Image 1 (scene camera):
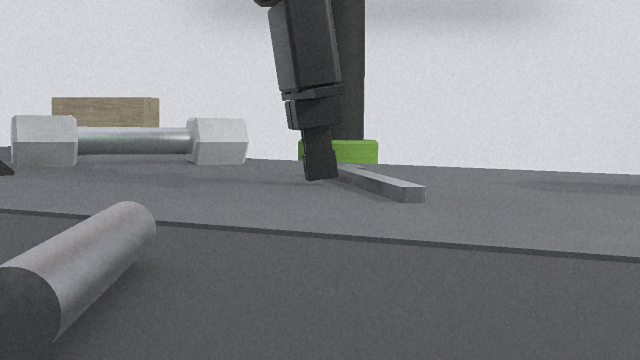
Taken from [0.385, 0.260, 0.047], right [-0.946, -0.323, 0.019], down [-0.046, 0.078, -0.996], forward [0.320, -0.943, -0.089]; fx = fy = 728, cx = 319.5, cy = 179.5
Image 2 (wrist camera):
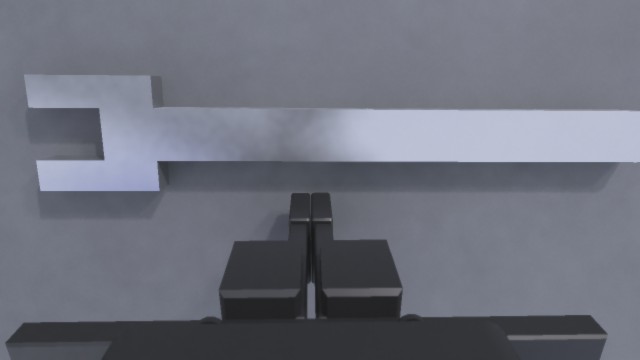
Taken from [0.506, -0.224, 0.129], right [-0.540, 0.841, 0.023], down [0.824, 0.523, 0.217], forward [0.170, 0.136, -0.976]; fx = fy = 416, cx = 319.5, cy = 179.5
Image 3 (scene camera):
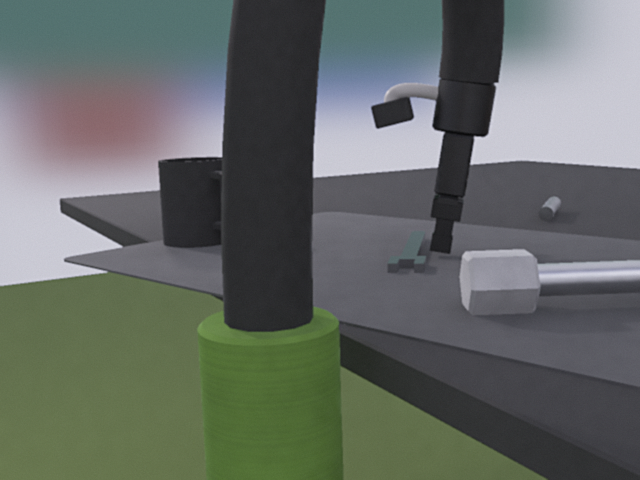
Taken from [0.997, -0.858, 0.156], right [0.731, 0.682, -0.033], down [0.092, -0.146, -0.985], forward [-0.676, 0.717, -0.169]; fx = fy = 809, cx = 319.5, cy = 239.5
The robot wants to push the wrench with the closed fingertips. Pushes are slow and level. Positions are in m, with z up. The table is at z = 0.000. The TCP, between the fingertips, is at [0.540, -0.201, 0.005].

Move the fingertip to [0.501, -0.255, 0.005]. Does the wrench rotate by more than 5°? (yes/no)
yes

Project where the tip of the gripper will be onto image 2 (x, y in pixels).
[222, 10]

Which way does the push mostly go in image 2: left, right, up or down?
up

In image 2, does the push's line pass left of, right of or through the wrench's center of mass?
Left of it
